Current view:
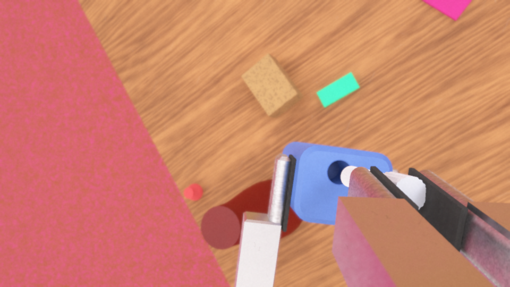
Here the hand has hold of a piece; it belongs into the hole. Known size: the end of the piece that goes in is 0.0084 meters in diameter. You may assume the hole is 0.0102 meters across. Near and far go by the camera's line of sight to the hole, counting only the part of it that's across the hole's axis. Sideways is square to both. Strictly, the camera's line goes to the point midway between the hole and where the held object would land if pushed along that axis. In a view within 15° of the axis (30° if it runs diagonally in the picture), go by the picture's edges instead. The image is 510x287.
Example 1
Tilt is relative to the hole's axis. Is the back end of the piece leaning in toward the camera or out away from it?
away
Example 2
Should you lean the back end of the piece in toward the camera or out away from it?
toward
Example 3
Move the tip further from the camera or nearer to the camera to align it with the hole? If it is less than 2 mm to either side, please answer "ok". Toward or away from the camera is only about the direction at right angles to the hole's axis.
ok
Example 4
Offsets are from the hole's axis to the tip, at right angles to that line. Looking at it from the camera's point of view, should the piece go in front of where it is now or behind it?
front
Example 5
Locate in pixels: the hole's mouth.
(339, 172)
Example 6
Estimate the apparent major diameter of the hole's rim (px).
24 px
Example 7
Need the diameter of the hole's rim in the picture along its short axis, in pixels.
24 px
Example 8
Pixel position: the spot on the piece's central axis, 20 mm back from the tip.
(371, 182)
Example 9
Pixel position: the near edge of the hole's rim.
(328, 168)
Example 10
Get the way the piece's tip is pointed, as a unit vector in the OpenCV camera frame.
[-0.14, -0.05, 0.99]
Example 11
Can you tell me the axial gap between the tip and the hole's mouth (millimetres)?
11 mm
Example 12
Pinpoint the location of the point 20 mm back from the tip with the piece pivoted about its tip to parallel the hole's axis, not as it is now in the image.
(366, 182)
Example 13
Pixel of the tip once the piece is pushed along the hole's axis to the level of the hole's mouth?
(342, 173)
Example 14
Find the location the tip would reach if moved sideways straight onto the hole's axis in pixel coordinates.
(347, 175)
